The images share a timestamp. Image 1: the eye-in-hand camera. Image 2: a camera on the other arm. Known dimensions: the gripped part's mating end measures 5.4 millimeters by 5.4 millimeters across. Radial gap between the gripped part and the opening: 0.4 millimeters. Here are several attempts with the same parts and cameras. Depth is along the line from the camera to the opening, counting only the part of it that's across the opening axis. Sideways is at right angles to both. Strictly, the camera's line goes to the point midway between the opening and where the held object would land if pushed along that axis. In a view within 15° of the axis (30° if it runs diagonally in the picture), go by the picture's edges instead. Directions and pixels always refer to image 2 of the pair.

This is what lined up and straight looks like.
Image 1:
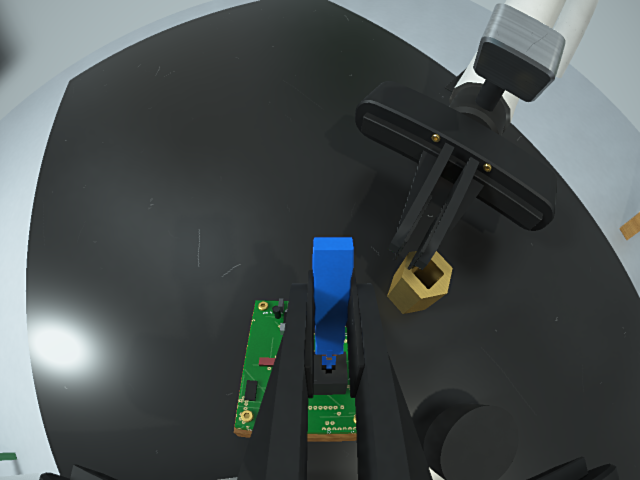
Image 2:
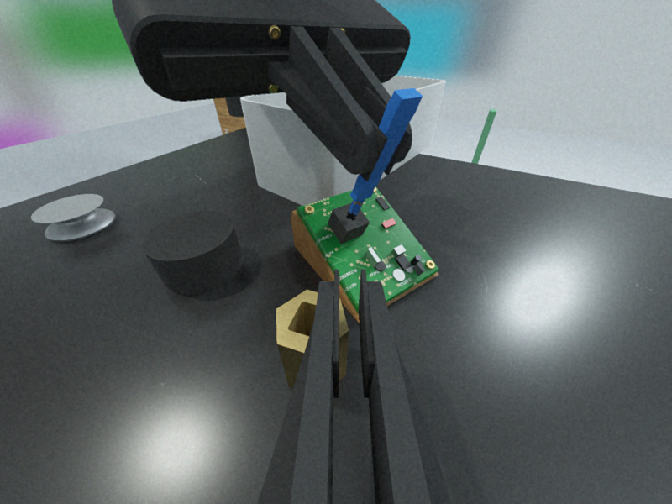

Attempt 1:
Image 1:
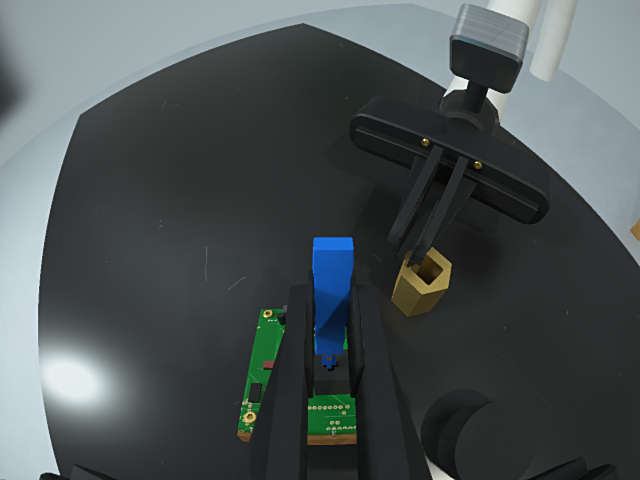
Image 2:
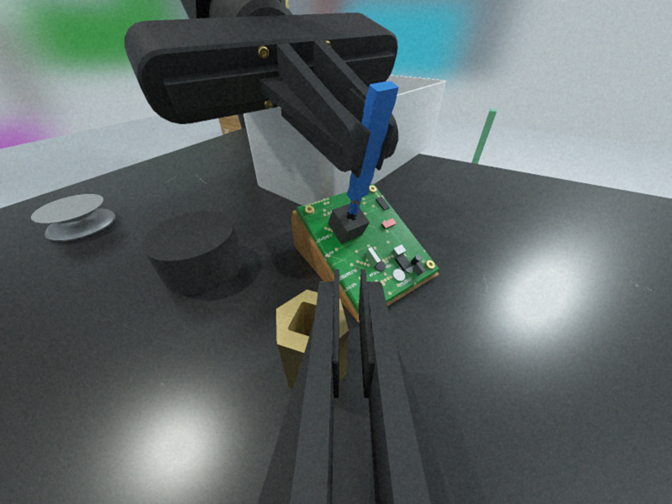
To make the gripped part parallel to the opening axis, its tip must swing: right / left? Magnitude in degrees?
left, 8°
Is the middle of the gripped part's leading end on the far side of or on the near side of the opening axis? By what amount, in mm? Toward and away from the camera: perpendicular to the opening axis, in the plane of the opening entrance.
far side, 1.2 mm
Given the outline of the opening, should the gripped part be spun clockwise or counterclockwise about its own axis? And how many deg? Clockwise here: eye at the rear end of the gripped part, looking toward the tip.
0°
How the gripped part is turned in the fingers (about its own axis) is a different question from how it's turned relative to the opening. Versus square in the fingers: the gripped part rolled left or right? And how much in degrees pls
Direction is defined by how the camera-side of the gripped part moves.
0°
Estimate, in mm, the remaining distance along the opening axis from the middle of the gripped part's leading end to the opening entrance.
2.7 mm

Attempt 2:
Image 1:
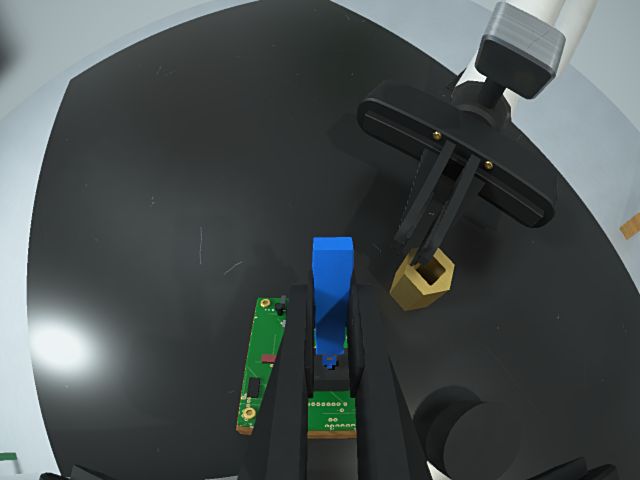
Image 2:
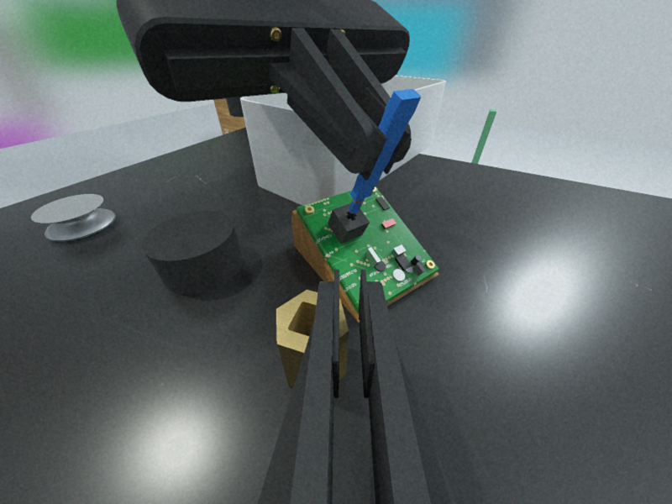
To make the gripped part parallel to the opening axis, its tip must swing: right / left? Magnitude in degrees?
0°
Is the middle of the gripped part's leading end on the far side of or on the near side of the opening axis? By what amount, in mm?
far side, 1.6 mm
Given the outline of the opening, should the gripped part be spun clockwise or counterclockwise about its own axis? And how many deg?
0°
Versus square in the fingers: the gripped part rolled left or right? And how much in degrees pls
0°
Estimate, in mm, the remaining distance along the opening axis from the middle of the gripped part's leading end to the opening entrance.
3.1 mm

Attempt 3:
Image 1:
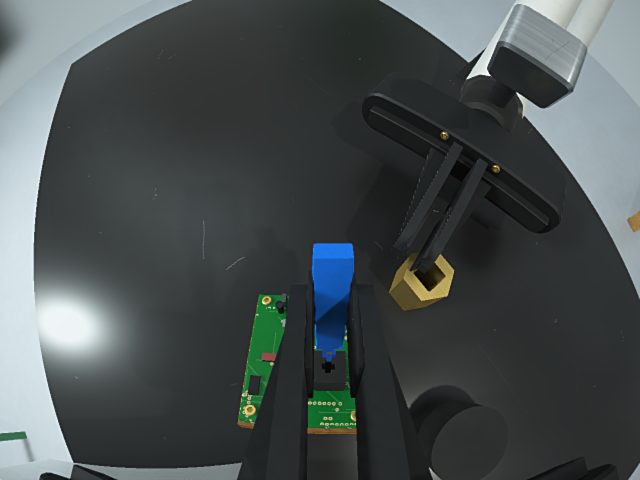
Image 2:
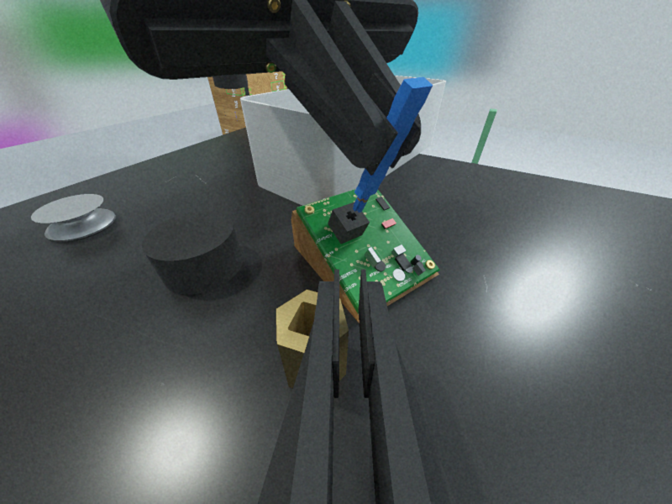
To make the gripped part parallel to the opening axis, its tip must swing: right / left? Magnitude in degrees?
0°
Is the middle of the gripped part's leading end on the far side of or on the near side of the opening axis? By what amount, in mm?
near side, 1.1 mm
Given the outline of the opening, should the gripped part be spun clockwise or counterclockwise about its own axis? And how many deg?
clockwise, 2°
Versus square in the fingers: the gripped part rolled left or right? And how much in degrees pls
0°
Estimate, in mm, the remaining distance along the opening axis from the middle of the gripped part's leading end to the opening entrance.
8.7 mm
